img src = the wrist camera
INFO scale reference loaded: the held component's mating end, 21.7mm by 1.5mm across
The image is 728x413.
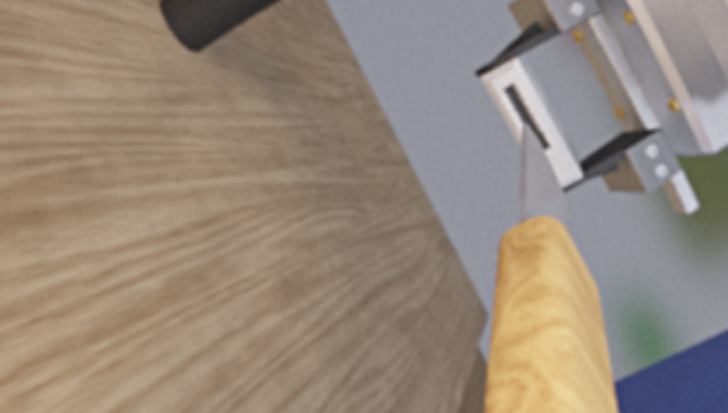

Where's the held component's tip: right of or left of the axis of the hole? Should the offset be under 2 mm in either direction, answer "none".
Right

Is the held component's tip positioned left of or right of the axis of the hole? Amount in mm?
Right, 5.2 mm

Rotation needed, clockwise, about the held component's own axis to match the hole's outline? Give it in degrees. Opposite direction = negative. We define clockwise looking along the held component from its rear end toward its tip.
-2

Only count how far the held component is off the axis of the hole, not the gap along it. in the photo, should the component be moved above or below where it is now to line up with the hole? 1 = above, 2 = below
1

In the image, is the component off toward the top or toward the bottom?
Bottom

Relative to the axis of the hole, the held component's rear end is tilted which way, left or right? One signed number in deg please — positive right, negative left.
1

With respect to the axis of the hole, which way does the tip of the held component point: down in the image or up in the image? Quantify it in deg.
Up, 7 deg
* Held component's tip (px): (542, 151)
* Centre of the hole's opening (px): (526, 118)
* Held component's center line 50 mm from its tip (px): (547, 226)
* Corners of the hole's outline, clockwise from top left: (502, 88), (514, 82), (551, 147), (539, 153)
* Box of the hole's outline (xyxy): [502, 82, 551, 153]
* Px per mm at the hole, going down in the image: 3.0
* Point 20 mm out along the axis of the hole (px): (525, 128)

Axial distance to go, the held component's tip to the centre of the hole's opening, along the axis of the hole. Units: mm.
Can't tell exactly when looking along the axis: probably 30 to 55 mm. A side view would help.
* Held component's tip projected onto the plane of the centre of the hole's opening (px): (542, 126)
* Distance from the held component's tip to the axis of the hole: 5.9 mm
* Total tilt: 7 deg
